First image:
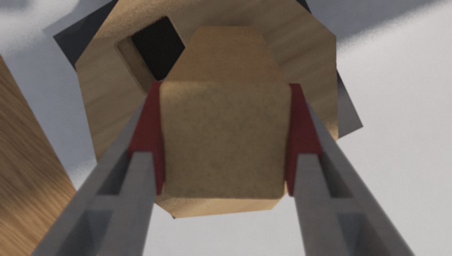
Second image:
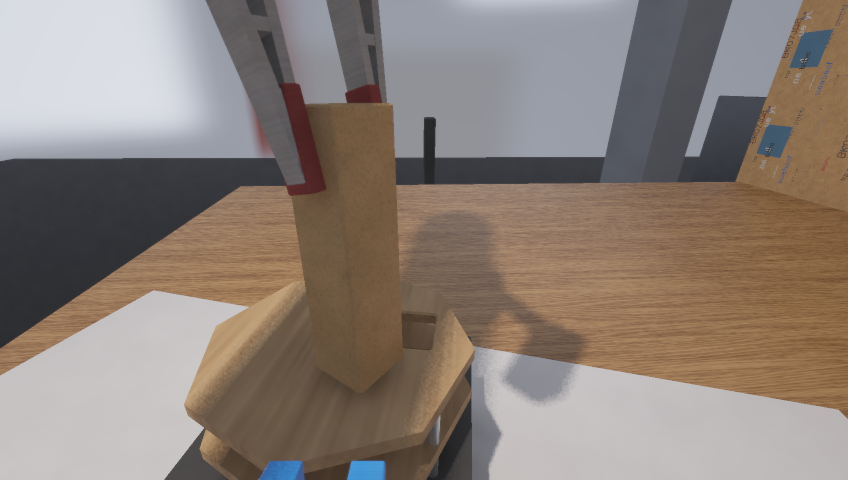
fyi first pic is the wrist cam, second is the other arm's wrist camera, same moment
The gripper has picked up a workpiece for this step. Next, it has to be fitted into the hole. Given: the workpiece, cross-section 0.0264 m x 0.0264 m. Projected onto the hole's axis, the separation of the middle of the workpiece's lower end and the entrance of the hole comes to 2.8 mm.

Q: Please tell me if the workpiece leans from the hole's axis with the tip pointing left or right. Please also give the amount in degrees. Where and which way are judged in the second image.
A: 1° right

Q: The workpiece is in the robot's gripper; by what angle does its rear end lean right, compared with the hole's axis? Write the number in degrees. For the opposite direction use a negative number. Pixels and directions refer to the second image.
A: -1

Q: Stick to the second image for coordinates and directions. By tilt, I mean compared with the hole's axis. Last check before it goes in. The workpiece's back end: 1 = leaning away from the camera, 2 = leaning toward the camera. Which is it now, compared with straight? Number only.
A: 1

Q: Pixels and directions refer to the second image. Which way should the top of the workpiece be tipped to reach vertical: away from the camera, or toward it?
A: toward

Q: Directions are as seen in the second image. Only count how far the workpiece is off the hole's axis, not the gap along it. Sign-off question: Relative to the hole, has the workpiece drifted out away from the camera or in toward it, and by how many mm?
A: In toward the camera, 24 mm

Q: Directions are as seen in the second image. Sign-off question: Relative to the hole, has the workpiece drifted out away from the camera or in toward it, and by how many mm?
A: In toward the camera, 24 mm

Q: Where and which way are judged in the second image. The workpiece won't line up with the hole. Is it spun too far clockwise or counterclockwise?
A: It's spun 29° too far clockwise.
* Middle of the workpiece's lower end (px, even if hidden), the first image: (228, 56)
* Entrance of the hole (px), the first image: (155, 56)
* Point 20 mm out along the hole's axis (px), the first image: (147, 63)
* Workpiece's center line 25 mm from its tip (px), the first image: (227, 68)
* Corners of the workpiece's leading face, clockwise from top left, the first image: (199, 26), (257, 27), (255, 84), (200, 83)
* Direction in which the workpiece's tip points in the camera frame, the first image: [0.02, -0.35, 0.94]
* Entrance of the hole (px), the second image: (407, 328)
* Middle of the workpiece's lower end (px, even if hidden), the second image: (361, 362)
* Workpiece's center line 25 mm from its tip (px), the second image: (356, 312)
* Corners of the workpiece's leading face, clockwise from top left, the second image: (318, 367), (361, 336), (402, 357), (360, 394)
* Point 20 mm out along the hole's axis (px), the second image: (407, 293)
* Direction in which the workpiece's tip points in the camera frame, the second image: [0.01, 0.93, 0.38]
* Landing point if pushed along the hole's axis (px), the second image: (361, 367)
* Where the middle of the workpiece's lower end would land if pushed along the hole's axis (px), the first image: (228, 55)
